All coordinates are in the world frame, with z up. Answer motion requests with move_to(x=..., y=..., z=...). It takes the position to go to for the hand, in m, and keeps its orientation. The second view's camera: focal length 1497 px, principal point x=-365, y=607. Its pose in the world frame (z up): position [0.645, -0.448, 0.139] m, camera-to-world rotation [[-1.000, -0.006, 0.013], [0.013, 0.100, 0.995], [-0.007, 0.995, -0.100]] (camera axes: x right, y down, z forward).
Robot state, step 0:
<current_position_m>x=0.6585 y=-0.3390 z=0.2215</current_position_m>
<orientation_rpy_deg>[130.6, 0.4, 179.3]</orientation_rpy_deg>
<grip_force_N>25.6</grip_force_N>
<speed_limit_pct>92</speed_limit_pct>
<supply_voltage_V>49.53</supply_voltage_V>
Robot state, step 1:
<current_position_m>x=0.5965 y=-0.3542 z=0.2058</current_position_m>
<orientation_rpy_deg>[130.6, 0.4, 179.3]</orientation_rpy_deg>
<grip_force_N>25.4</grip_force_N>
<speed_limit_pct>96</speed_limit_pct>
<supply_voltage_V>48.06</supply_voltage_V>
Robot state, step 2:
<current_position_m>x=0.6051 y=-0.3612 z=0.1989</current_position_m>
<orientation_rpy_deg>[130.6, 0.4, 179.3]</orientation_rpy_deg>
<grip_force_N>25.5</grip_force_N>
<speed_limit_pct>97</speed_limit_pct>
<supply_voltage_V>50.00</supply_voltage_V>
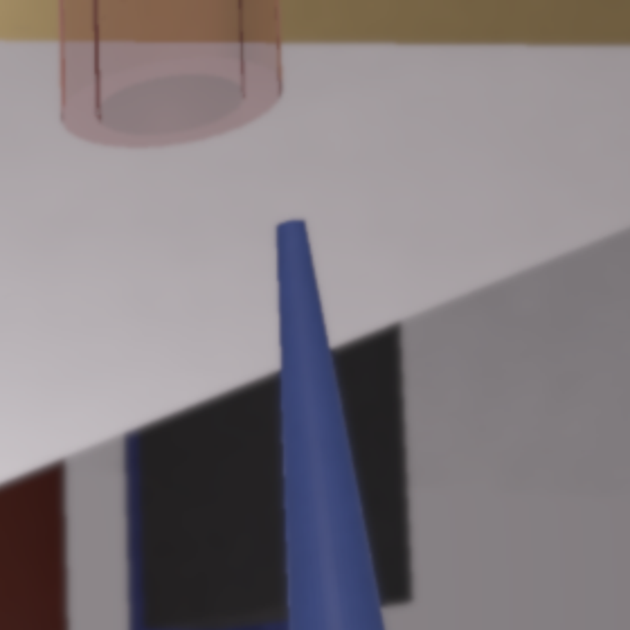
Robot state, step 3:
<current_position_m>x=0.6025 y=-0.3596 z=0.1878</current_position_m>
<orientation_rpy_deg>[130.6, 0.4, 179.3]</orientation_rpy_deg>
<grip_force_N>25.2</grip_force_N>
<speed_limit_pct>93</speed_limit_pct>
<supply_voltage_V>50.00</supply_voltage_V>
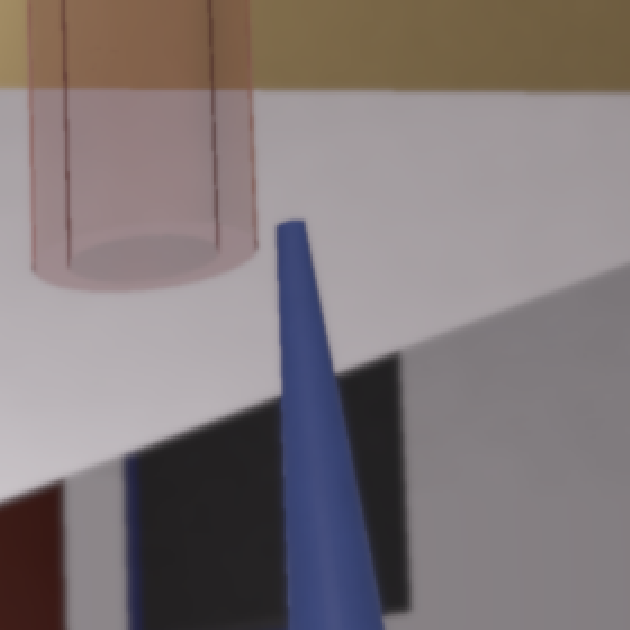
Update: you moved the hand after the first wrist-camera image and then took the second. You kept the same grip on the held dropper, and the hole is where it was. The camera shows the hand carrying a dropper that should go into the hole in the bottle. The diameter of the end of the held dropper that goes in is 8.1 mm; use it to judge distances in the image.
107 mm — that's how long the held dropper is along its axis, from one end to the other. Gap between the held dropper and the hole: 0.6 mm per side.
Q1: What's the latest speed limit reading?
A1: 93%
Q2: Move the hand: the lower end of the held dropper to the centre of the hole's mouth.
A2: move_to(x=0.6079, y=-0.3500, z=0.1866)
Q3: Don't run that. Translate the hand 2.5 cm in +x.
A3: move_to(x=0.6275, y=-0.3596, z=0.1878)
